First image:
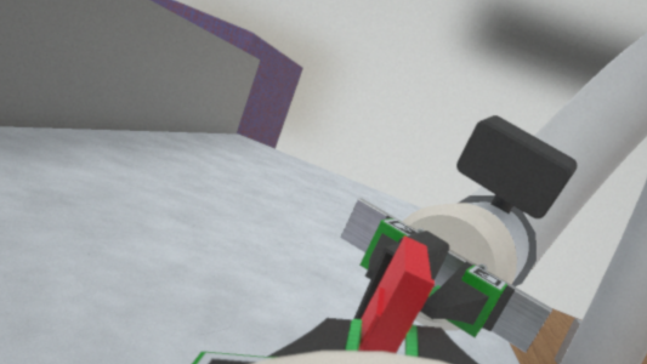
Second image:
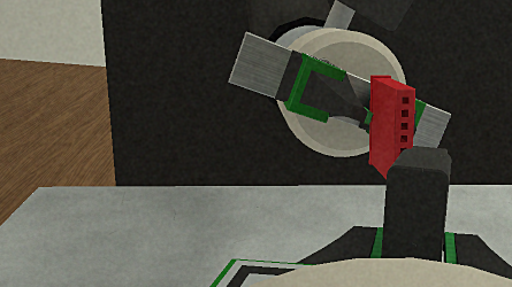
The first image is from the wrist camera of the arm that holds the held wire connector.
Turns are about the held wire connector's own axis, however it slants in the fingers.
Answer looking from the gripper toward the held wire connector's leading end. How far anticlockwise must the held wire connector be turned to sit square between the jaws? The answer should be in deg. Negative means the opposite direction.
21
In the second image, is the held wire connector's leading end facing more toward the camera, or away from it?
Toward
